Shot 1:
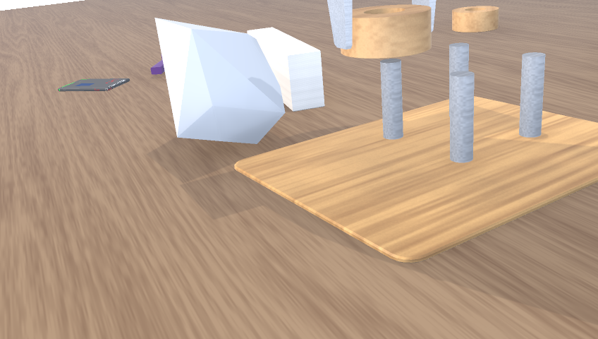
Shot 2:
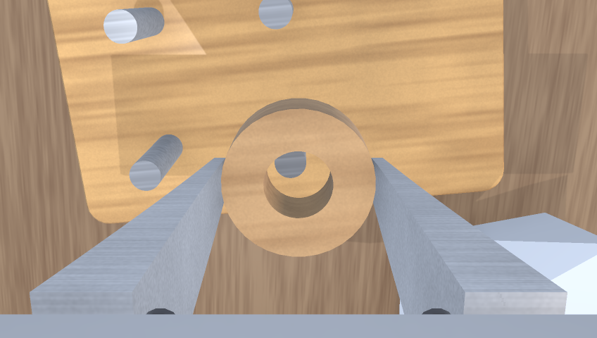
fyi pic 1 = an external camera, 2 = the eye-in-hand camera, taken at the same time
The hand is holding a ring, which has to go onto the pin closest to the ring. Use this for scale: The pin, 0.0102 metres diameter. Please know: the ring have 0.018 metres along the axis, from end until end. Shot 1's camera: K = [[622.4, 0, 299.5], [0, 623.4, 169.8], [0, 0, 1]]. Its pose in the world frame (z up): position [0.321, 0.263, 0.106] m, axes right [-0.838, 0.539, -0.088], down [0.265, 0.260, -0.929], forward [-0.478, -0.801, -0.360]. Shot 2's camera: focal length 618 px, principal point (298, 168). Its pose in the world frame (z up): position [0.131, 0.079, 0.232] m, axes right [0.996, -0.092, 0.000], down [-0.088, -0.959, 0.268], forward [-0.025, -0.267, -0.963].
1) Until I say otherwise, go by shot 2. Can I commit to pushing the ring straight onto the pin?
Yes. It's lined up and straight, so guide it straight on.
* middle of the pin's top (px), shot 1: (390, 60)
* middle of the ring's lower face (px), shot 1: (385, 49)
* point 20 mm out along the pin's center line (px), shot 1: (389, 19)
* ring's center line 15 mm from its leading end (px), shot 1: (384, 18)
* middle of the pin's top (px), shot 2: (290, 162)
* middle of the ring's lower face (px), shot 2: (298, 167)
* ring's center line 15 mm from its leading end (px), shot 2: (298, 181)
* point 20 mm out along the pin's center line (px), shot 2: (289, 180)
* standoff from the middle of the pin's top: 6 mm
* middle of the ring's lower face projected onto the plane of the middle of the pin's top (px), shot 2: (298, 162)
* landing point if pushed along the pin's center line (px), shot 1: (386, 61)
